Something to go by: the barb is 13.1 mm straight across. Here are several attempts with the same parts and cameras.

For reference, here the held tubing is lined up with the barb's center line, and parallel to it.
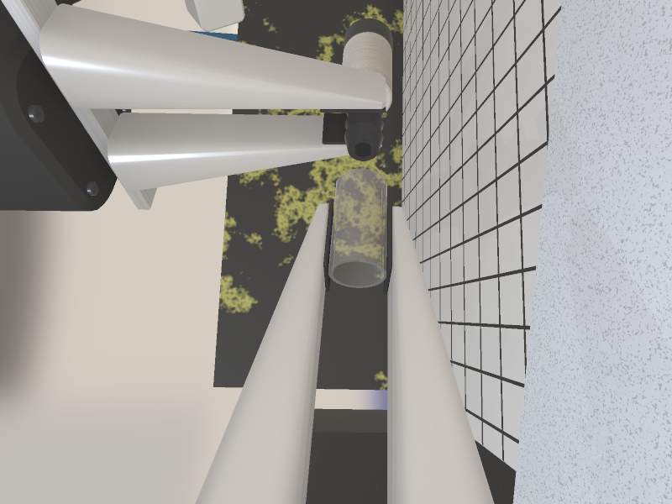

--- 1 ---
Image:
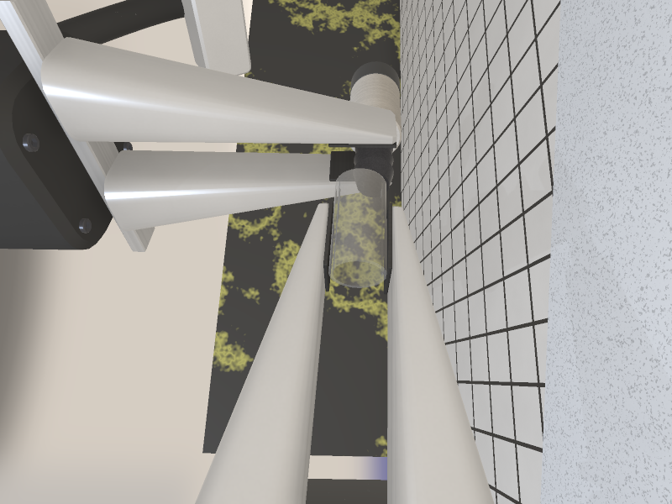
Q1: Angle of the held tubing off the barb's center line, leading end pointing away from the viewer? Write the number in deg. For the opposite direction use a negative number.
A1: -8
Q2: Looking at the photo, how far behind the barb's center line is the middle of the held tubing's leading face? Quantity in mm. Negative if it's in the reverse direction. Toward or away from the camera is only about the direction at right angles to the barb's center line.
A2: -1
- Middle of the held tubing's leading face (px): [360, 185]

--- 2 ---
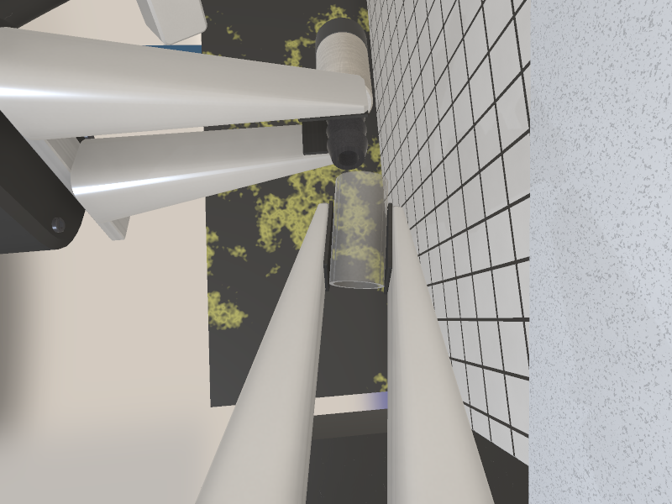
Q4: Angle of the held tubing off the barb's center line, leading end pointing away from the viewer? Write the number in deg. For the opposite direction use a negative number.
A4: -20
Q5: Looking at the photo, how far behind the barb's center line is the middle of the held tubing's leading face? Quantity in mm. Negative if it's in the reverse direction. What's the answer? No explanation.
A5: 2
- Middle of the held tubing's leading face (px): [362, 180]

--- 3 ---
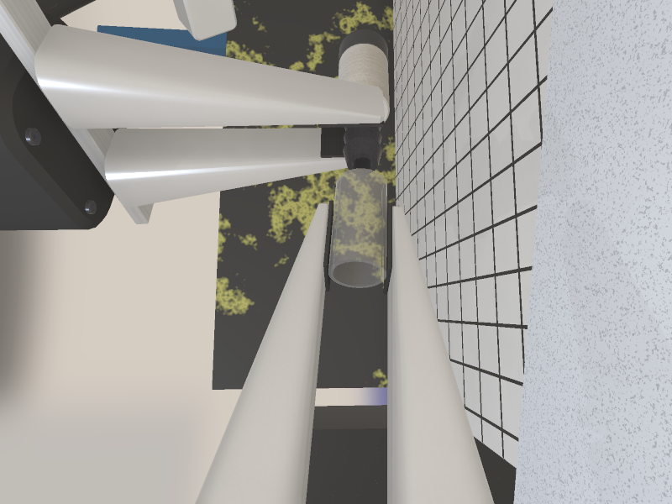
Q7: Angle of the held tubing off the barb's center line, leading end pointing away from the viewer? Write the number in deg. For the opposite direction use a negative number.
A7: 1
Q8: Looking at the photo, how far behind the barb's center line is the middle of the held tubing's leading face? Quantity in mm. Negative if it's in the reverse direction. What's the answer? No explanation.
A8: -3
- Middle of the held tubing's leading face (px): [361, 185]

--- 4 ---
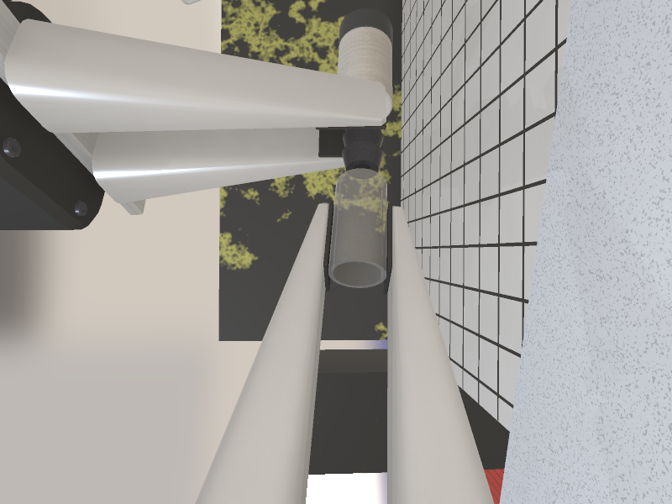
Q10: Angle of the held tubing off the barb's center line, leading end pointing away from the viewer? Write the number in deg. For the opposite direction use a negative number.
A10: 8
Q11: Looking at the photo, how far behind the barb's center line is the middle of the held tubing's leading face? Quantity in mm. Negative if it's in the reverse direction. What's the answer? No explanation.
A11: 1
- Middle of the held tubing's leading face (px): [361, 185]

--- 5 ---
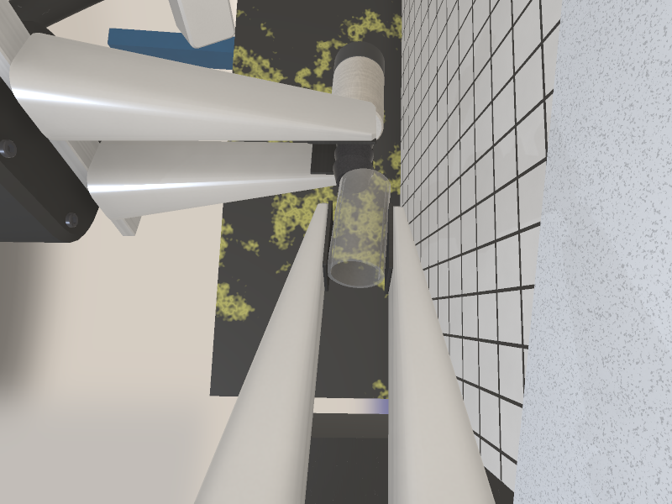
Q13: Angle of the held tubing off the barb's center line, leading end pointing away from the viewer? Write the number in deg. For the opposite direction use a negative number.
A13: 0
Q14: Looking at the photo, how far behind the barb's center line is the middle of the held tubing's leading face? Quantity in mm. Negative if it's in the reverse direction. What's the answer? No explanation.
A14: -1
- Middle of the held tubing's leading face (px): [365, 185]

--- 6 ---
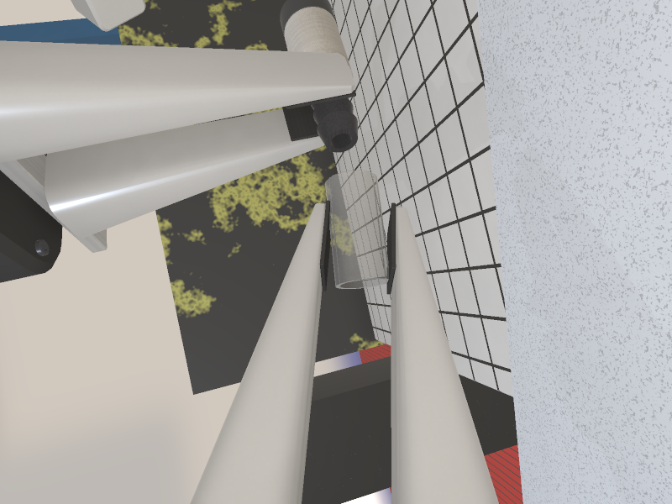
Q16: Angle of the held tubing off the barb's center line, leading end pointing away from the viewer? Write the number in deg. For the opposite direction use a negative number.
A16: -12
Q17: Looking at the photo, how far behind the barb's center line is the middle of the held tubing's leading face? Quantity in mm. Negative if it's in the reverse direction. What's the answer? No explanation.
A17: 5
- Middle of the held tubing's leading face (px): [351, 180]

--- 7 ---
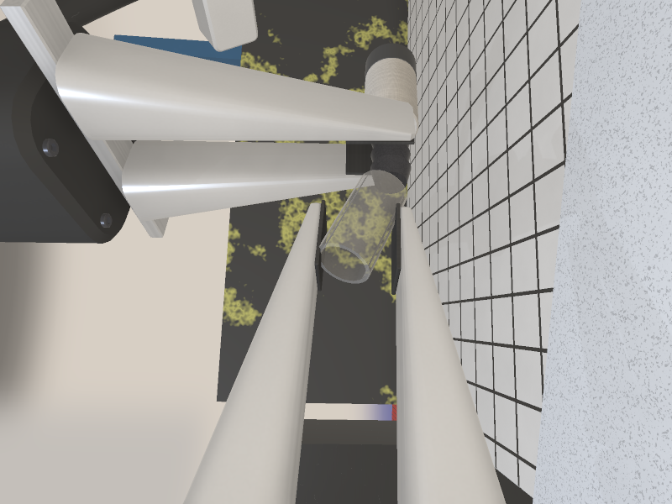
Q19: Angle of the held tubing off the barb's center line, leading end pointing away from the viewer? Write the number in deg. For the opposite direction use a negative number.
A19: 8
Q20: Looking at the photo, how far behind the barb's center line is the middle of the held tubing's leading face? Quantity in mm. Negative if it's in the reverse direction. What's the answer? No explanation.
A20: 0
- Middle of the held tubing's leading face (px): [382, 190]
